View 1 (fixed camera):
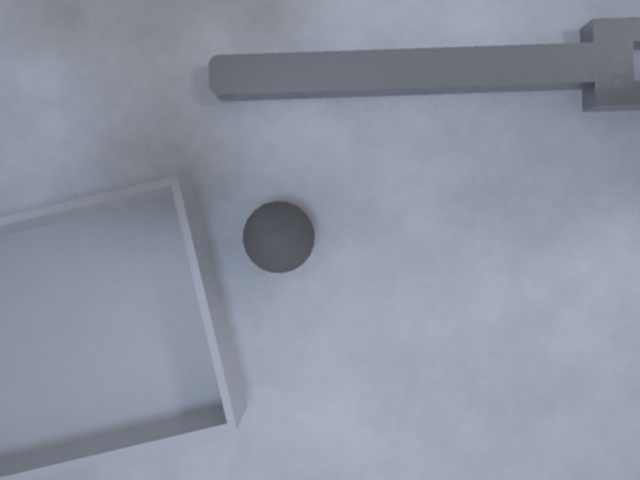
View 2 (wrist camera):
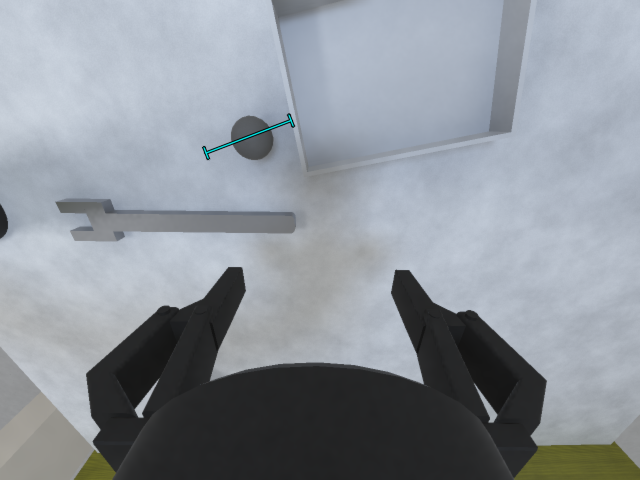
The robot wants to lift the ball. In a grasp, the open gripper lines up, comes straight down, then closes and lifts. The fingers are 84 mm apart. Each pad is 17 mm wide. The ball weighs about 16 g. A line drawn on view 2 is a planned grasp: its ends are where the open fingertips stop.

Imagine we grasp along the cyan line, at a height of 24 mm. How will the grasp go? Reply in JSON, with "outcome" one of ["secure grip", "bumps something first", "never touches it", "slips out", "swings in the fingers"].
{"outcome": "bumps something first"}

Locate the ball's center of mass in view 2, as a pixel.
[252, 138]
